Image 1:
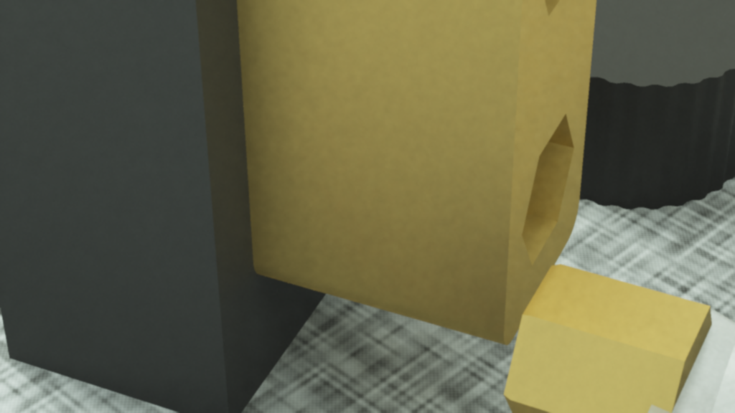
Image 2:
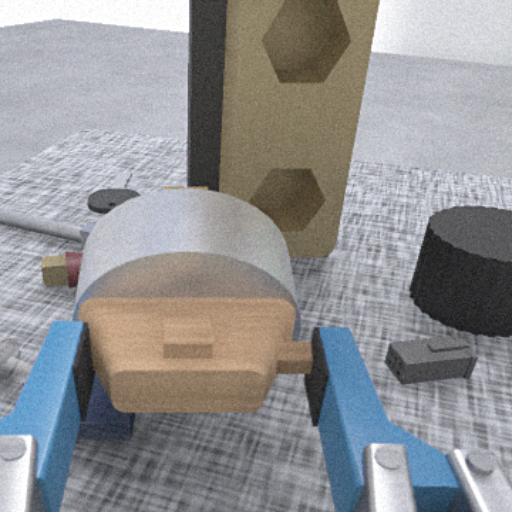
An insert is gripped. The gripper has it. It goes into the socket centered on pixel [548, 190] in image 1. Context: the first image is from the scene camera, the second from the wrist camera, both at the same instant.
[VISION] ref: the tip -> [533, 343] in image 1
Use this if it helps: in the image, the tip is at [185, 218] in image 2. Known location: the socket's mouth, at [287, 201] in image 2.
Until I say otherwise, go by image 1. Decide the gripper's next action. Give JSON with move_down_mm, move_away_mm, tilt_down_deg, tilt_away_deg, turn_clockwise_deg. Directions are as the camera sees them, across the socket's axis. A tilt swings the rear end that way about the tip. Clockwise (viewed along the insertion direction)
{"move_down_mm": -24.1, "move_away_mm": 25.3, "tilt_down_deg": -1, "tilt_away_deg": 0, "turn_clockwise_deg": 0}
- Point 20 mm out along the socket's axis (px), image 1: [665, 219]
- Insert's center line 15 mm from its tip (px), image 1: [628, 371]
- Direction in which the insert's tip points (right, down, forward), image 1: [-0.91, -0.26, 0.33]
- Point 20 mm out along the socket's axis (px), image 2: [297, 226]
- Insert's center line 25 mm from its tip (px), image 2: [185, 254]
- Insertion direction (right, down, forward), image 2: [-0.03, -0.59, 0.81]
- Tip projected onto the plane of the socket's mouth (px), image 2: [184, 206]
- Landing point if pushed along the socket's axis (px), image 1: [472, 325]
